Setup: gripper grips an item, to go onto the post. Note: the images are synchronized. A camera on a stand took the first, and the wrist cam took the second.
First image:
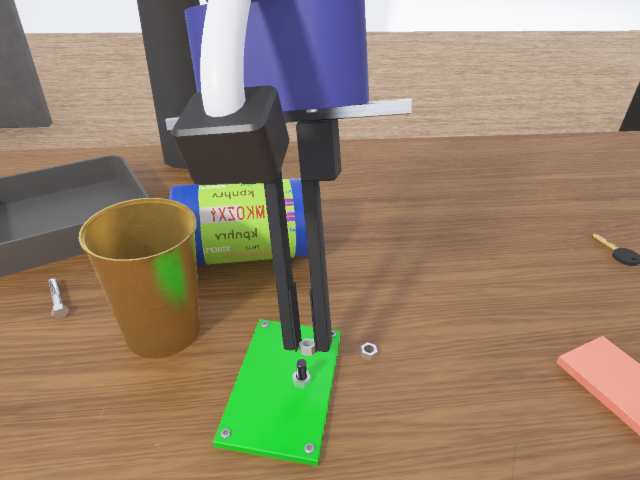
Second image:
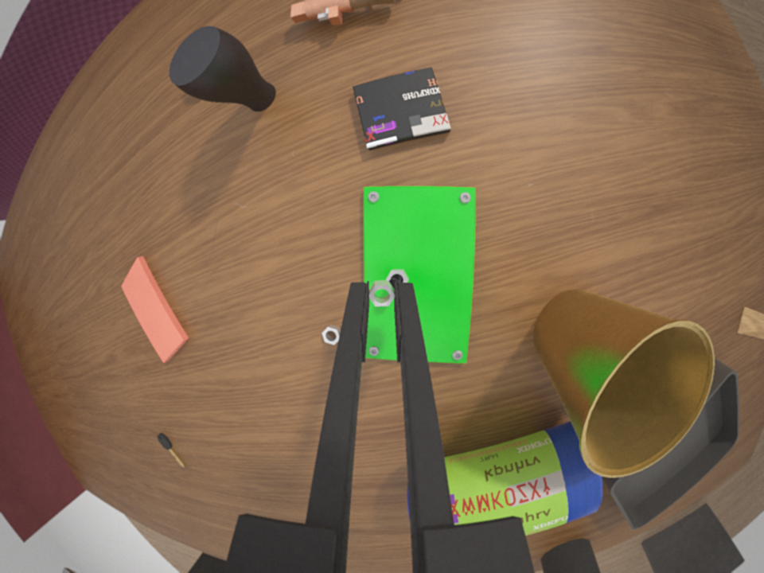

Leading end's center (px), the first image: (308, 351)
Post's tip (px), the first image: (301, 362)
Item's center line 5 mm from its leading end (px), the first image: (308, 343)
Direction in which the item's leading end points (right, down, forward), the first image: [0.09, 0.94, 0.33]
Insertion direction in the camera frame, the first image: [-0.02, 0.81, 0.59]
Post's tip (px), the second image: (393, 284)
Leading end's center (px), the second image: (381, 290)
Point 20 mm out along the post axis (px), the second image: (387, 294)
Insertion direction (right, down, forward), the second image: [0.17, -0.20, 0.97]
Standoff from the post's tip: 10 mm
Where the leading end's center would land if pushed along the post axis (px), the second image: (385, 285)
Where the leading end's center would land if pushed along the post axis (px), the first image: (308, 362)
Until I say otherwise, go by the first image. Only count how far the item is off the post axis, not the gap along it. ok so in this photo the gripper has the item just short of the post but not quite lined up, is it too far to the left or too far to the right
too far to the right
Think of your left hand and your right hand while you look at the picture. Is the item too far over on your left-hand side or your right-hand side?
It's too far over on the right-hand side.
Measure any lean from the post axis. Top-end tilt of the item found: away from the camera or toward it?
The top end is tilted 17° away from the camera.
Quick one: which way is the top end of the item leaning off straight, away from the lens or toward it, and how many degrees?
Away from the lens, 17°
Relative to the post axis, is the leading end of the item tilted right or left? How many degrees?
Right, 6°
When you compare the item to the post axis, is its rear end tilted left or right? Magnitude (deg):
Left, 6°
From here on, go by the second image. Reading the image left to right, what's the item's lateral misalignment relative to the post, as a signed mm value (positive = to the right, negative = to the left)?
-4 mm
